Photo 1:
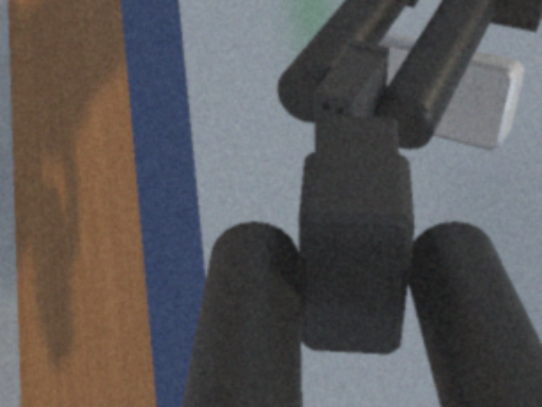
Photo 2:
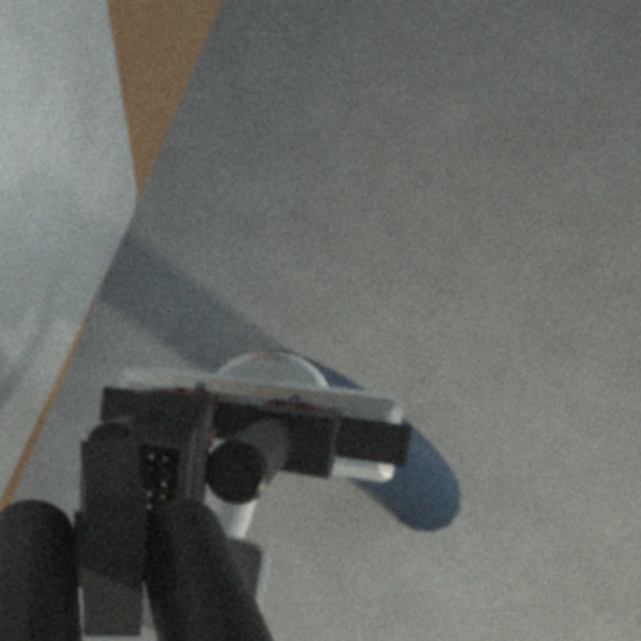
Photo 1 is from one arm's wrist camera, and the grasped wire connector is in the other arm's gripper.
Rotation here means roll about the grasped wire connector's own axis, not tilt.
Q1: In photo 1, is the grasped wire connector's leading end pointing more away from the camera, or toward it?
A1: Toward
